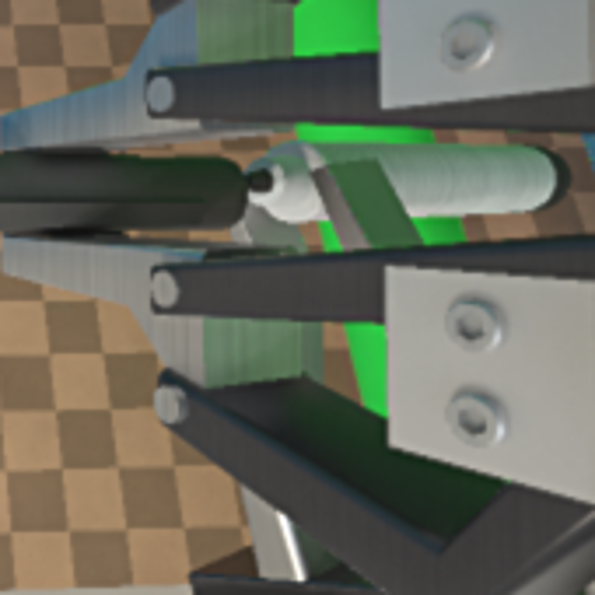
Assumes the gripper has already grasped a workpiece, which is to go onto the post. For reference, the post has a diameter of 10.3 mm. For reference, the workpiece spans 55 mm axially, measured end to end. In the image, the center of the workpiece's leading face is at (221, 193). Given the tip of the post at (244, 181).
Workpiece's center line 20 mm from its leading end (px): (133, 193)
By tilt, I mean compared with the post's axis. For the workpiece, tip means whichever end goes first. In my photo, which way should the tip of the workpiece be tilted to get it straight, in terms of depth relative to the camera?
Away from the camera
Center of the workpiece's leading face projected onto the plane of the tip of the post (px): (240, 193)
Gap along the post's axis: 5 mm
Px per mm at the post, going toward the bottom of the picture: 5.2
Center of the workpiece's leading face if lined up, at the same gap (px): (224, 182)
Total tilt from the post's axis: 7.4°
